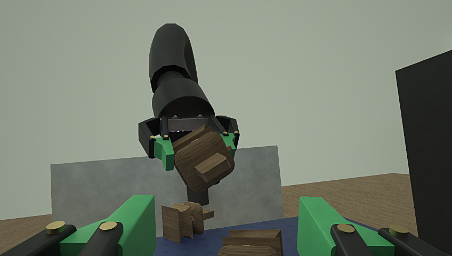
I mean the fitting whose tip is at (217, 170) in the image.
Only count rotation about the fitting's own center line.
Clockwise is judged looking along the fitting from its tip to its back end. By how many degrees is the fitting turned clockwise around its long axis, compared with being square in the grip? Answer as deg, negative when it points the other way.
-27
